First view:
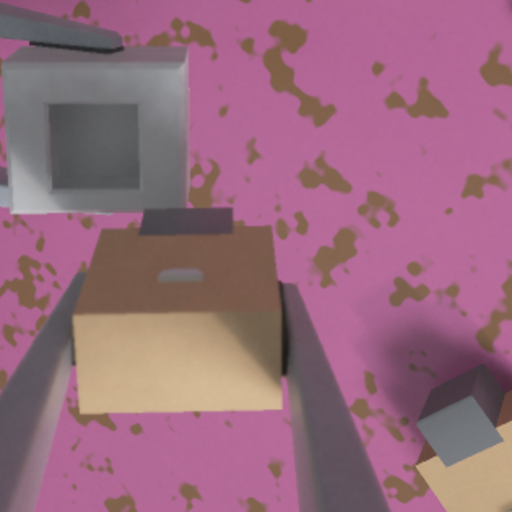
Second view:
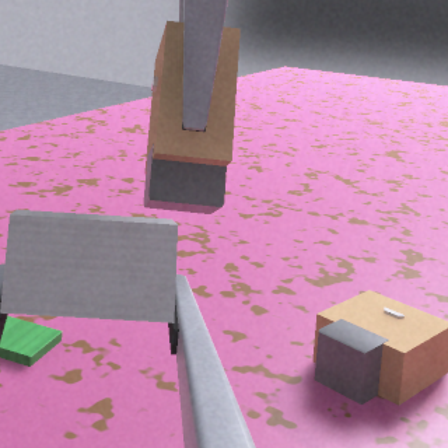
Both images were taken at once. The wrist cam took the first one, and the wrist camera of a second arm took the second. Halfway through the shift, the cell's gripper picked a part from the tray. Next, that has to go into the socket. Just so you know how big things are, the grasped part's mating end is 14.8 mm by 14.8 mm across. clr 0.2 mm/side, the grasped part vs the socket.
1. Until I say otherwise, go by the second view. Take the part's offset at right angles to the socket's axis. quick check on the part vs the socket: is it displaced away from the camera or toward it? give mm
away from the camera, 17.2 mm

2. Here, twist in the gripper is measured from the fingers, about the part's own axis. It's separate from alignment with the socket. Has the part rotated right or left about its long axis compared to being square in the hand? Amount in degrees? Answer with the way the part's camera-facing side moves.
right, 5°

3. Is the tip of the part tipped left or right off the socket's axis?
left

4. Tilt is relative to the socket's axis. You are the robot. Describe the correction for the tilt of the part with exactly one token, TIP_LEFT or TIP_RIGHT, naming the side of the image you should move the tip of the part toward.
TIP_RIGHT

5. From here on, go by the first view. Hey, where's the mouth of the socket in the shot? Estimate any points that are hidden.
[94, 148]

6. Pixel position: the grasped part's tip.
[190, 246]

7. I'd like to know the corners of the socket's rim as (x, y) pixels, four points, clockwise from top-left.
[47, 105], [137, 105], [139, 190], [51, 190]

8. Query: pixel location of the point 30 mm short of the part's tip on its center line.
[180, 344]

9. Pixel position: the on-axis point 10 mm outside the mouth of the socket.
[84, 166]

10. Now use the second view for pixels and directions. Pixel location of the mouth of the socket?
[102, 222]

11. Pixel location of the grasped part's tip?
[181, 207]

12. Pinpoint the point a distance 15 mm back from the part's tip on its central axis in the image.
[187, 135]

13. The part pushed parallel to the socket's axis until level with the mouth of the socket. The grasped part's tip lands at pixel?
[180, 235]

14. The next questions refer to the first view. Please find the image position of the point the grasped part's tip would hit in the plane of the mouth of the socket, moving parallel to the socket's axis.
[191, 234]
